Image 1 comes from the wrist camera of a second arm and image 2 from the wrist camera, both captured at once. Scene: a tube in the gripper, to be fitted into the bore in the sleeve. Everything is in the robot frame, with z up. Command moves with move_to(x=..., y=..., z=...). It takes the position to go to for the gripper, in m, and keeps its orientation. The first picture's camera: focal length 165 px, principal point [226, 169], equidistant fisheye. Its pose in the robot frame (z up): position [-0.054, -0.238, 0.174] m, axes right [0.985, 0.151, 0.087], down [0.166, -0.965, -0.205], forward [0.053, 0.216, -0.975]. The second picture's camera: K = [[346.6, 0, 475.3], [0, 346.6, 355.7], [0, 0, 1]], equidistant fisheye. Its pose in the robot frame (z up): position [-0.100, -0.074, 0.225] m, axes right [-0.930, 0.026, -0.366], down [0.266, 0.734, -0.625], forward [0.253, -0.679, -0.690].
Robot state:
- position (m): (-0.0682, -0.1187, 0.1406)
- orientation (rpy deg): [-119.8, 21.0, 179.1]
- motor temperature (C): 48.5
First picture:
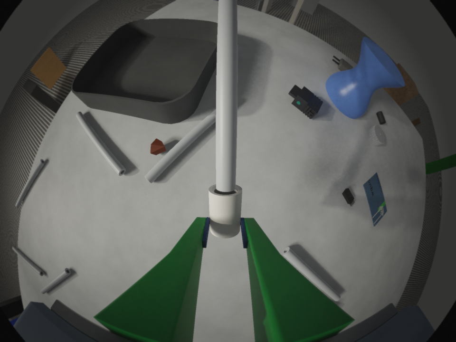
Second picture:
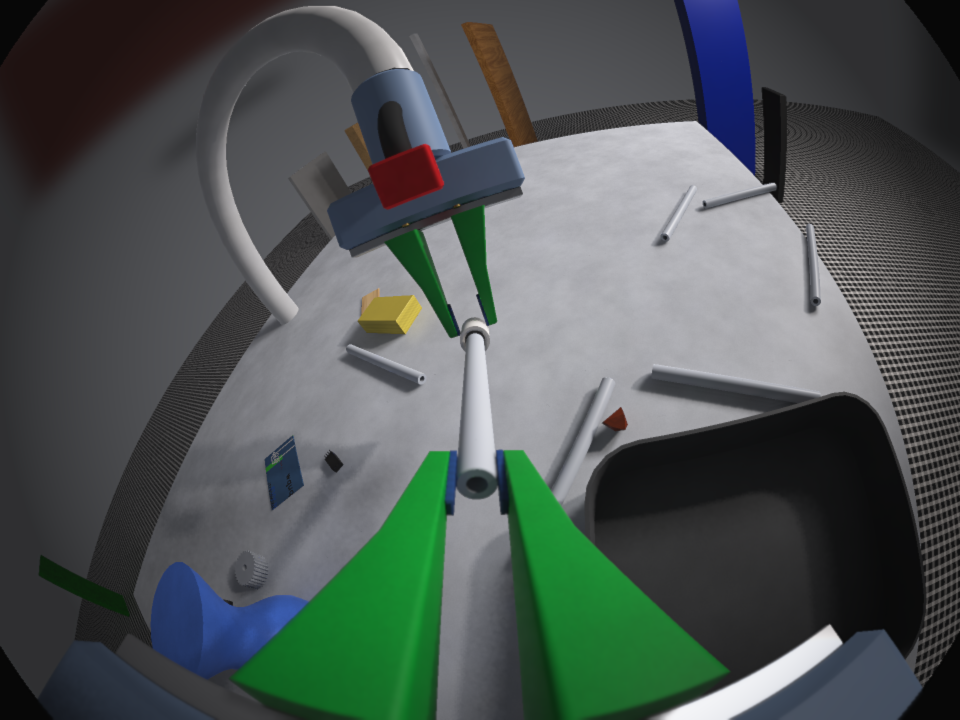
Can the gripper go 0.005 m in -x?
move_to(x=-0.0732, y=-0.1187, z=0.1406)
